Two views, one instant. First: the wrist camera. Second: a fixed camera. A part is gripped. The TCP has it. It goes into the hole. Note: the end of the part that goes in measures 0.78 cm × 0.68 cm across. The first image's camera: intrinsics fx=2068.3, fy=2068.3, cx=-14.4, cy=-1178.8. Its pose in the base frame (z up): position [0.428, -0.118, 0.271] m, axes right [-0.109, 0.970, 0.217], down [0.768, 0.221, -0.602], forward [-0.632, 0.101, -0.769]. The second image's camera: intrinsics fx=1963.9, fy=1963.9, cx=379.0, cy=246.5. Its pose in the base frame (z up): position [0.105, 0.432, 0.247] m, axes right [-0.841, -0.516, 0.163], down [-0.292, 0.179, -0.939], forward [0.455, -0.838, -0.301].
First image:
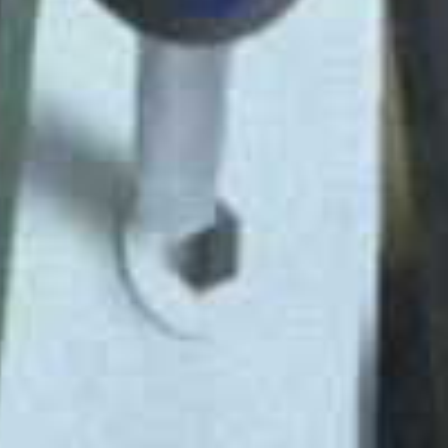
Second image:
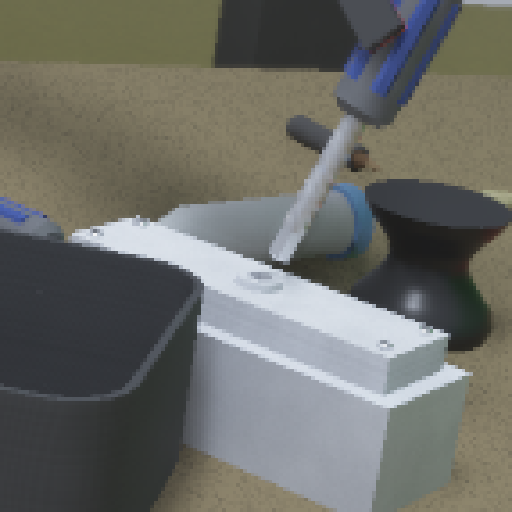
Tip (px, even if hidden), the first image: (177, 195)
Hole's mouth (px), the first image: (200, 239)
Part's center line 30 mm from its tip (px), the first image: (184, 43)
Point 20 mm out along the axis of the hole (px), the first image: (271, 222)
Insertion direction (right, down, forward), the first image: [-0.22, 0.60, 0.77]
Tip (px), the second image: (277, 257)
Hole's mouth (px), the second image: (260, 275)
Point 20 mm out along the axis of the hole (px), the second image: (269, 214)
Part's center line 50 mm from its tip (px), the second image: (357, 116)
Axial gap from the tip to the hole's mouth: 5.8 mm
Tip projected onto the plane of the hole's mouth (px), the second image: (274, 275)
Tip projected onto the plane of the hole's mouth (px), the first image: (159, 201)
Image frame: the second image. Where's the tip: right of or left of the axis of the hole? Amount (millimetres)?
Right, 4.2 mm
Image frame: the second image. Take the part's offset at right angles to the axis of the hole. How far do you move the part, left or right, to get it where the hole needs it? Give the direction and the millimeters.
4.2 mm left
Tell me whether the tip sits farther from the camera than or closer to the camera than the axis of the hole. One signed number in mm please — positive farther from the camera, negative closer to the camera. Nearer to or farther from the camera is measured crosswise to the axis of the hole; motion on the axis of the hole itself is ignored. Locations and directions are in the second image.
2.2
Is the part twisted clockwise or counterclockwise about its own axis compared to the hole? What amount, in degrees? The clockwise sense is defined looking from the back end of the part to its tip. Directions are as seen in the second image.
Counterclockwise, 1°
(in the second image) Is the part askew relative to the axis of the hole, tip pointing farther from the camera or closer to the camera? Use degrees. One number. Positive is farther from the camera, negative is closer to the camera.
-6
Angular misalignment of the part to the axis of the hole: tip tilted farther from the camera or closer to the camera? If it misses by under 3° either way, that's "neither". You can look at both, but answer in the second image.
Closer
